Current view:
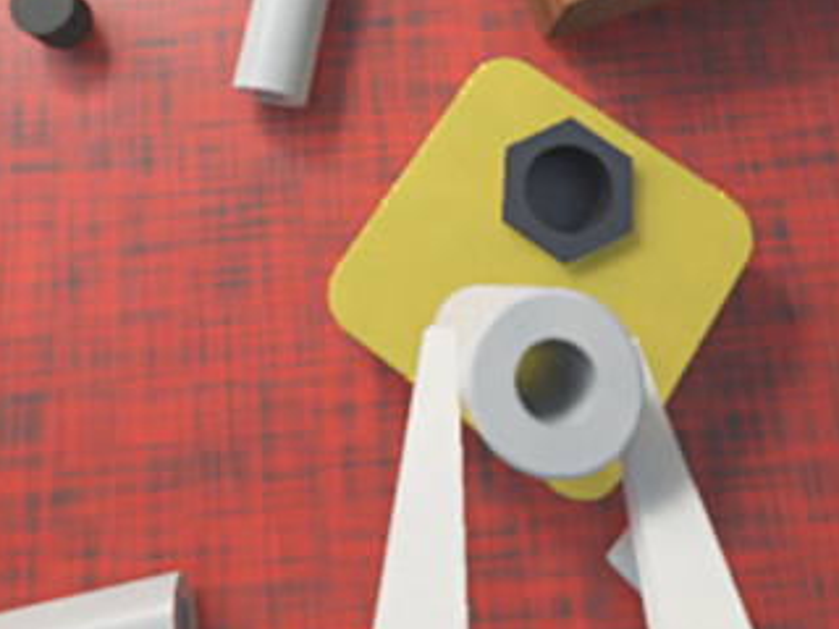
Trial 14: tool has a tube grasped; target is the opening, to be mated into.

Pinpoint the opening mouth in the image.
(568, 188)
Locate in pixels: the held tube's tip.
(481, 336)
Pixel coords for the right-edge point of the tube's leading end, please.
(530, 336)
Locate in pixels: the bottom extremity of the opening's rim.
(571, 234)
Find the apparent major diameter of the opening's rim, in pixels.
92
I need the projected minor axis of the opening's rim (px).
87
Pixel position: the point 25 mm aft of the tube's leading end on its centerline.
(493, 343)
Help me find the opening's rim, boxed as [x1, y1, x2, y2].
[524, 144, 613, 234]
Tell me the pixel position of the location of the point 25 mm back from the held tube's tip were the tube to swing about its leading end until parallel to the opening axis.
(493, 343)
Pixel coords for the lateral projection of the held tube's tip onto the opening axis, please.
(589, 177)
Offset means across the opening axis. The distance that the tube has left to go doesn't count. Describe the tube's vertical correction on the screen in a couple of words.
Move it up
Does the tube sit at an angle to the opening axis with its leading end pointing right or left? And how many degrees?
0 degrees
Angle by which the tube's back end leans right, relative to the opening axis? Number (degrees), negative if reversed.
0
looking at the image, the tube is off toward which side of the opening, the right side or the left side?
the left side
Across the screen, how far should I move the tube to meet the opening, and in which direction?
28.8 mm to the right
